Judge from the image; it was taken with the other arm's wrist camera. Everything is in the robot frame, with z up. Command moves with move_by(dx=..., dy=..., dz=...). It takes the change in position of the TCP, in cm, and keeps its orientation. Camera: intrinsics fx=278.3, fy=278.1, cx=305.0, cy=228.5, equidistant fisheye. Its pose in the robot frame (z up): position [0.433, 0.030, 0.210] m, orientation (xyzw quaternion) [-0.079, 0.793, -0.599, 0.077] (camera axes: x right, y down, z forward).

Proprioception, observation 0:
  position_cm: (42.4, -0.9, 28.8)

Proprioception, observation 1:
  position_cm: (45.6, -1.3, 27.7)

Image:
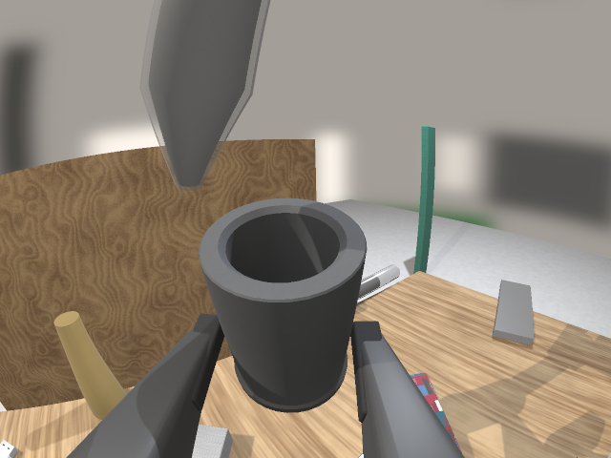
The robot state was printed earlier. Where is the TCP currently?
(45.6, -1.3, 27.7)

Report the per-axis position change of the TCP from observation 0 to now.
(3.2, -0.4, -1.1)

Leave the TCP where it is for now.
move_by(dx=0.0, dy=0.0, dz=0.0)
